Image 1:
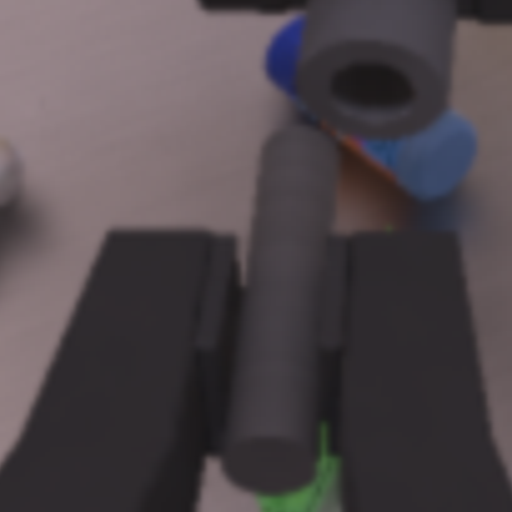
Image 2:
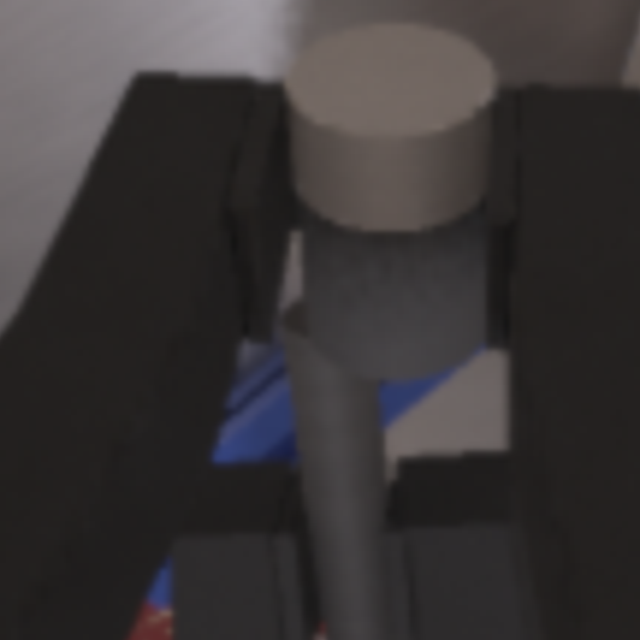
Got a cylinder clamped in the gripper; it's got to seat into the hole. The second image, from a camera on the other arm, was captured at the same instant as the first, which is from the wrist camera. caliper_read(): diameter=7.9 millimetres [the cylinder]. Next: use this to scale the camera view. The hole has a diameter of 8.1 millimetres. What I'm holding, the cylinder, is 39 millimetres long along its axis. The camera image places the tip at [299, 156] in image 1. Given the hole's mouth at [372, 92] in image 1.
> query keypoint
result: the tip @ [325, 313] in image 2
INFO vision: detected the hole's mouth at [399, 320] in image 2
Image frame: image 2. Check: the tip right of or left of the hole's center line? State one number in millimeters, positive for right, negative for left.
-6.2

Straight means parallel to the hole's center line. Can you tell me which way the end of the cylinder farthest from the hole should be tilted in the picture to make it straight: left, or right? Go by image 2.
Left

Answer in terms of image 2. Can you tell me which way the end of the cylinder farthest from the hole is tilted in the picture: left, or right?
Right

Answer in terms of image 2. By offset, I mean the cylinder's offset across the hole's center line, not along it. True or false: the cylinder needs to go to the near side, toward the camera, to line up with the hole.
True

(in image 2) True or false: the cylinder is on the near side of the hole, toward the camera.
False

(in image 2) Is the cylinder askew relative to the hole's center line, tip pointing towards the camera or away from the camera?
away

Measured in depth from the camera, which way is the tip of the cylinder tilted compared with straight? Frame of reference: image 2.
Away from the camera
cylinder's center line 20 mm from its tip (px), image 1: [286, 299]
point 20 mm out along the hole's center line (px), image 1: [351, 258]
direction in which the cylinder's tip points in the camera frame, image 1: [-0.03, -0.71, 0.71]
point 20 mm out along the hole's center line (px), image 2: [406, 486]
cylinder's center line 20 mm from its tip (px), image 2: [348, 500]
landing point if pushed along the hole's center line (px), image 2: [322, 276]
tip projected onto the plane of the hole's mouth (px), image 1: [304, 124]

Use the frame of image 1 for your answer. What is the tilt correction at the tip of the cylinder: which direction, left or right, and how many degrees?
Right, 3°
